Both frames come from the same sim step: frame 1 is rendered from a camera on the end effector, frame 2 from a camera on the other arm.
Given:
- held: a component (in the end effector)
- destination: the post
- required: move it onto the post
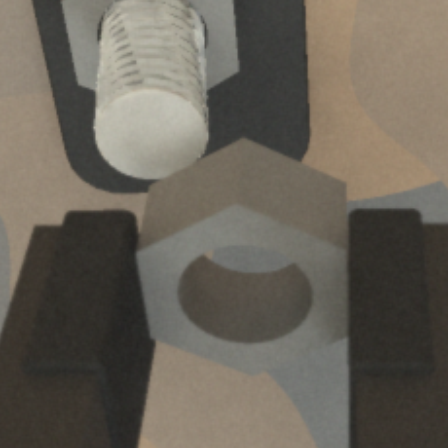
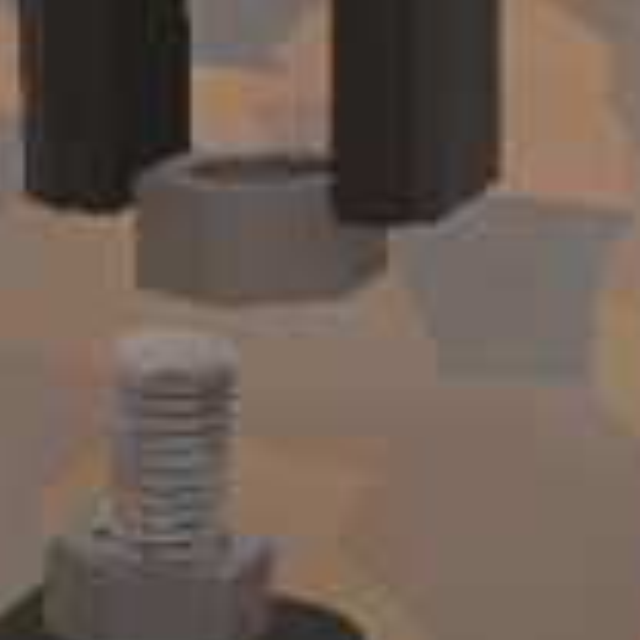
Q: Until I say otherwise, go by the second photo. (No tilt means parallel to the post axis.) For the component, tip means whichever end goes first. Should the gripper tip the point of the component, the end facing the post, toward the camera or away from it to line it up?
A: Away from it
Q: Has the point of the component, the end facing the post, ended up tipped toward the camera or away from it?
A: Toward the camera
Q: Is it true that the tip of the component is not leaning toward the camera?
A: No
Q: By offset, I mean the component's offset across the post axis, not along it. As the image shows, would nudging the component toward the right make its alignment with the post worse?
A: Yes
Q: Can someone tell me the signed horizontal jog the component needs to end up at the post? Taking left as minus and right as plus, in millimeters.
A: -10 mm
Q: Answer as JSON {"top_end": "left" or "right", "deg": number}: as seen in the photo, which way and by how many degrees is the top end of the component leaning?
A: {"top_end": "left", "deg": 6}
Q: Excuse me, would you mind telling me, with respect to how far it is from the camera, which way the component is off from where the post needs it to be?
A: Too near the camera
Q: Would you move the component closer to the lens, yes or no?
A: No
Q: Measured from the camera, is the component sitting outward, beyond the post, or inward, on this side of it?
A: Inward
